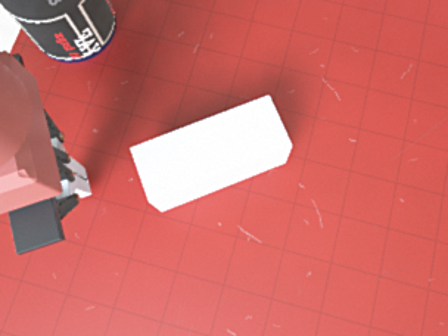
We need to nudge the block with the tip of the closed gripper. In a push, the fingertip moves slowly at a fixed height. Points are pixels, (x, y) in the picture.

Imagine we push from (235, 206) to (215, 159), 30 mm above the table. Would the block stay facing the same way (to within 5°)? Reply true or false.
true

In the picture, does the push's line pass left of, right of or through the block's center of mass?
Through it

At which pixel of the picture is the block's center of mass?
(213, 155)

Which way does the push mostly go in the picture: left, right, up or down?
up
